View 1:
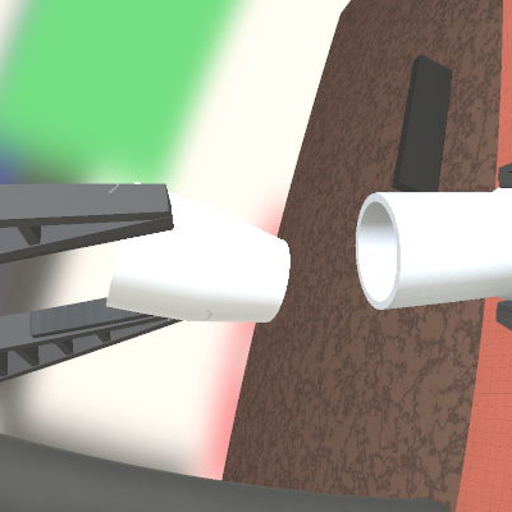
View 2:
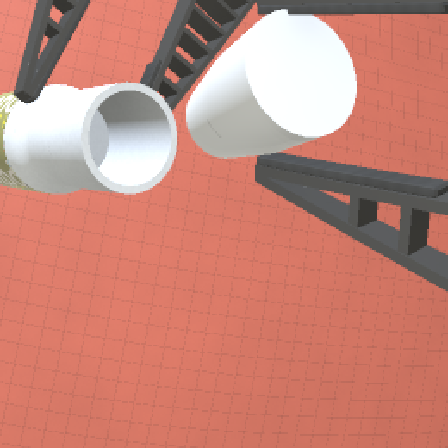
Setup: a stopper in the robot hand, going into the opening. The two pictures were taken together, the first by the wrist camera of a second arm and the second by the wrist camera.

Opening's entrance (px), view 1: (375, 251)
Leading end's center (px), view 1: (273, 280)
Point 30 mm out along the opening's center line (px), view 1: (212, 257)
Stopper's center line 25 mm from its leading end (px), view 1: (123, 244)
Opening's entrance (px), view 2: (131, 138)
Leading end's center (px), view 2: (221, 119)
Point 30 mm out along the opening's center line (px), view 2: (229, 134)
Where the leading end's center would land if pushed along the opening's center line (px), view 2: (157, 123)
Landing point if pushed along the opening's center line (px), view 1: (388, 274)
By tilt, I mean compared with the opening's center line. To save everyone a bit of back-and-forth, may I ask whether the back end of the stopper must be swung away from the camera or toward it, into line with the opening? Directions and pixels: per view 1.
Away
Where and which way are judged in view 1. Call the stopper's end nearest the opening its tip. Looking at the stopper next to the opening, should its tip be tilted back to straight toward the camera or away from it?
Its tip should be tilted back toward the camera.
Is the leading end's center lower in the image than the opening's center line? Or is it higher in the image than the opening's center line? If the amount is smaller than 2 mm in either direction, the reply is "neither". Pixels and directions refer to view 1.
Lower
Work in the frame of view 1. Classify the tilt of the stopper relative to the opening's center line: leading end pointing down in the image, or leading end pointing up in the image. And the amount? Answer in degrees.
Down, 14 degrees
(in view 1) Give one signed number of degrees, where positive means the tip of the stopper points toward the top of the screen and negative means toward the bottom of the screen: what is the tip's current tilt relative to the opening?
-14
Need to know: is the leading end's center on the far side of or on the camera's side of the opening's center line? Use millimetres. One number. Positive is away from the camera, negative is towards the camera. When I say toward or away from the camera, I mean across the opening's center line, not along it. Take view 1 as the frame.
-5
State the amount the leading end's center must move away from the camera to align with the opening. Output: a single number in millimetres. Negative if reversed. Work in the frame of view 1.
5
